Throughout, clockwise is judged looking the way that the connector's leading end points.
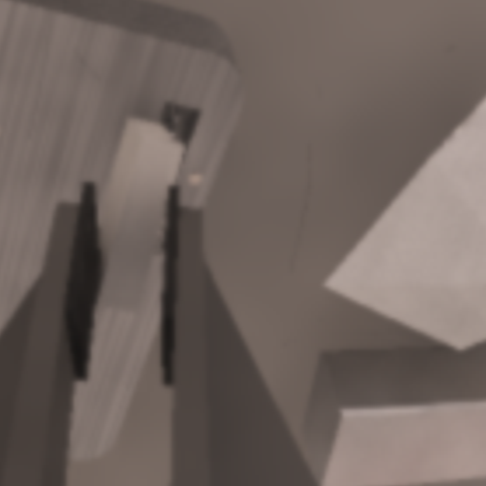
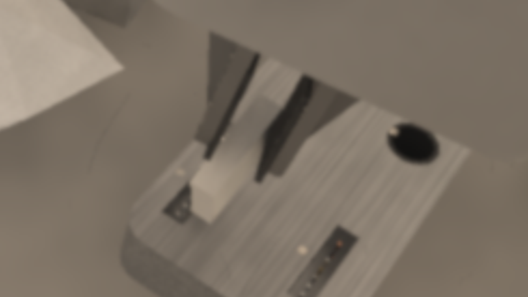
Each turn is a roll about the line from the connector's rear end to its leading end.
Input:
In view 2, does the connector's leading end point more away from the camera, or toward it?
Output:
Away
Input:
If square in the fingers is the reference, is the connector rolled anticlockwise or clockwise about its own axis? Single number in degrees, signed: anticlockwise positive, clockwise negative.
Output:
-14
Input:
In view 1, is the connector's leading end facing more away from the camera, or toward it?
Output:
Away
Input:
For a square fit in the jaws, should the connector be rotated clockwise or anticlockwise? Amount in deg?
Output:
14° anticlockwise
